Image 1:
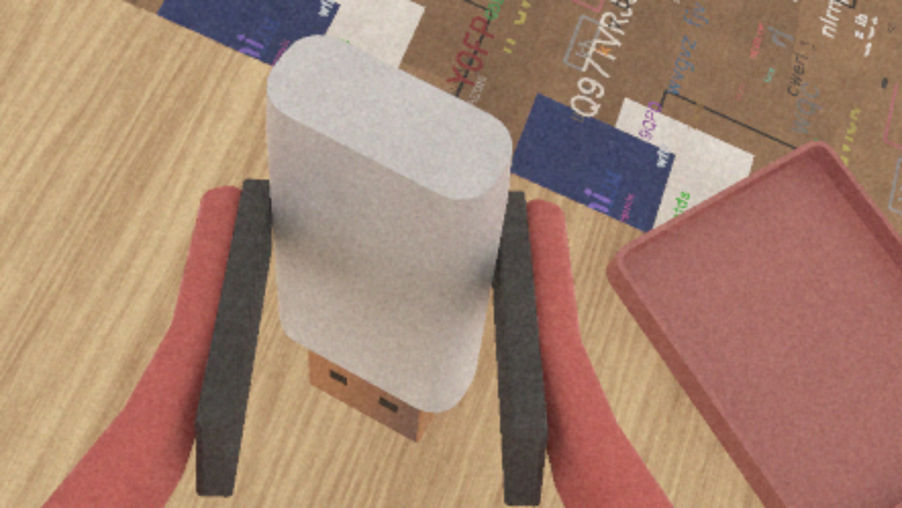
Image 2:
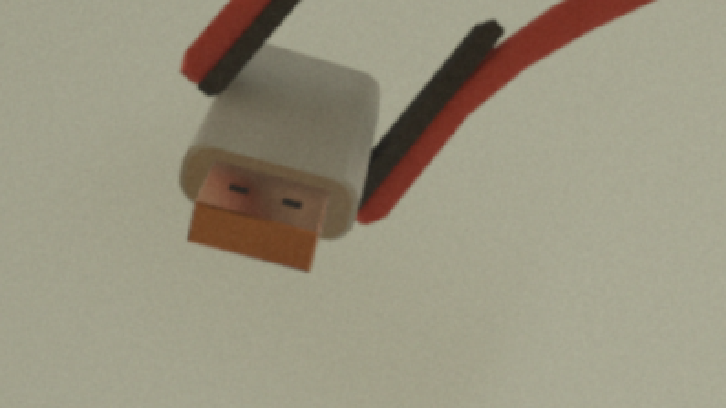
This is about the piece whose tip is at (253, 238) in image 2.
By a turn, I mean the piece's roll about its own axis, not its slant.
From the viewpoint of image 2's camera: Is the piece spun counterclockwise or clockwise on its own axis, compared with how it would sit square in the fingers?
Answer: Counterclockwise

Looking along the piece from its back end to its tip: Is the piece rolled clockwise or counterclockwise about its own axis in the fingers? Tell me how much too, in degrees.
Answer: Clockwise, 28 degrees

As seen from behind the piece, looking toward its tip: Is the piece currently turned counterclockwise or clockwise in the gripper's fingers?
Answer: Clockwise

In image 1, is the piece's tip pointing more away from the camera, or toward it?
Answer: Away
